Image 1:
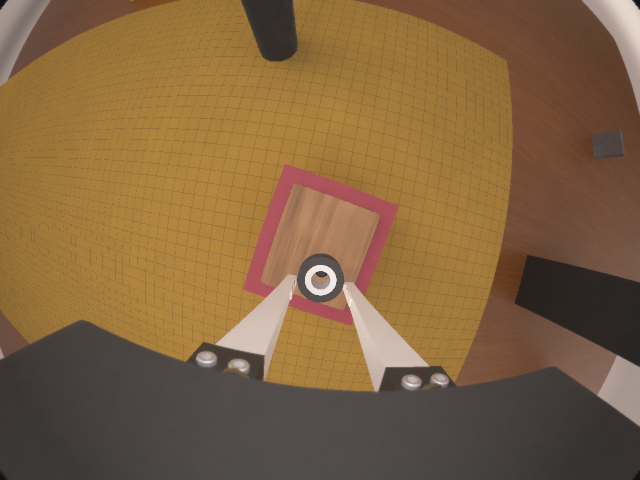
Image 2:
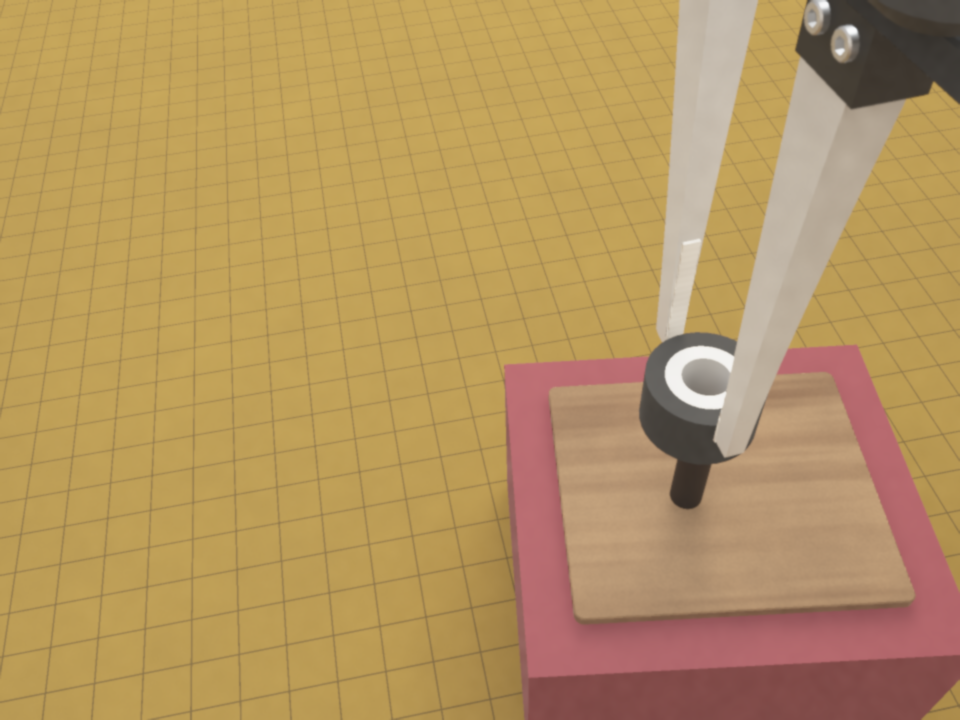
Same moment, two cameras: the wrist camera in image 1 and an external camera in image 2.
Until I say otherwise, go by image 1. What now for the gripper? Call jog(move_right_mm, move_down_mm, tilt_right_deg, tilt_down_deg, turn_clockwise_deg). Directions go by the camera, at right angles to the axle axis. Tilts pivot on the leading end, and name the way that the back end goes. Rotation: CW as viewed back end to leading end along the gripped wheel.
jog(1.1, -1.8, 1, 1, 0)

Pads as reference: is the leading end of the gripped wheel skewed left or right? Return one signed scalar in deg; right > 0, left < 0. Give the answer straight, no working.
0
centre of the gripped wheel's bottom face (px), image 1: (320, 274)
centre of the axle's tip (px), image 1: (321, 271)
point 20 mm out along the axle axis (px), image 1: (323, 278)
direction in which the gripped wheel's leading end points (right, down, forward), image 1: [-0.01, -0.09, 1.00]
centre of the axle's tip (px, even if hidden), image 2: (704, 421)
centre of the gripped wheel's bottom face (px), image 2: (696, 418)
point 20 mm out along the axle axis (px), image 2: (716, 374)
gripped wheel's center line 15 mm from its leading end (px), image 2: (705, 382)
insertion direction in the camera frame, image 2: [0.04, 0.65, 0.76]
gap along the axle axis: 1.0 mm
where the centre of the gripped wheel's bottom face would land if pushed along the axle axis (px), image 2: (696, 420)
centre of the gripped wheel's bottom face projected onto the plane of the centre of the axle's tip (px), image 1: (320, 273)
